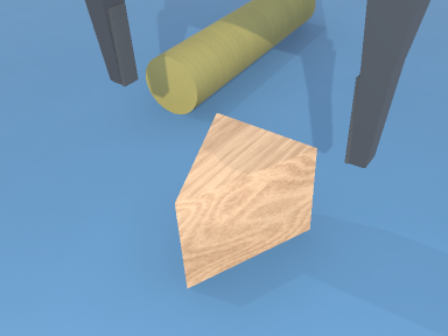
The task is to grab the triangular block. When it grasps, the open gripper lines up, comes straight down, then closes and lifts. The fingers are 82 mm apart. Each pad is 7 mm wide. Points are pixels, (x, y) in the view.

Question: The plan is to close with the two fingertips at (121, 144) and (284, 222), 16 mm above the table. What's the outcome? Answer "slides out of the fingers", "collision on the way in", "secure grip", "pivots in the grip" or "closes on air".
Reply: secure grip
